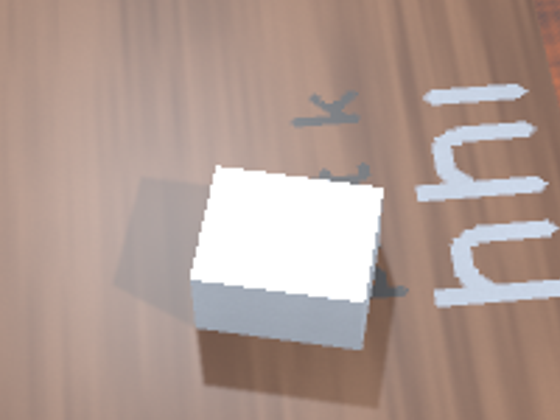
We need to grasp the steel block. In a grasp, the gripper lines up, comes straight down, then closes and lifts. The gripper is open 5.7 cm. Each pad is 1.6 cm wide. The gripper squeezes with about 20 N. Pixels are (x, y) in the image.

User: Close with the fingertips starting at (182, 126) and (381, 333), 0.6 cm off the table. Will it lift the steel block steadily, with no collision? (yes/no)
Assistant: yes
